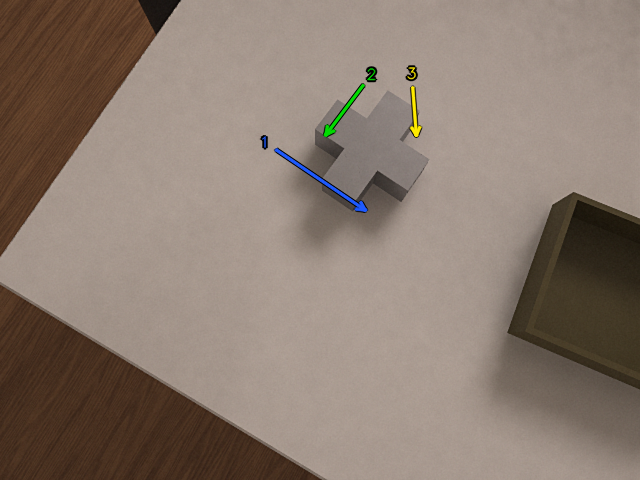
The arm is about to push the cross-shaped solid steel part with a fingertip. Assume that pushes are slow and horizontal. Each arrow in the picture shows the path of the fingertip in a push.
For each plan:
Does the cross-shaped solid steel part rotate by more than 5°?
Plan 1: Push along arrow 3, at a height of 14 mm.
Yes
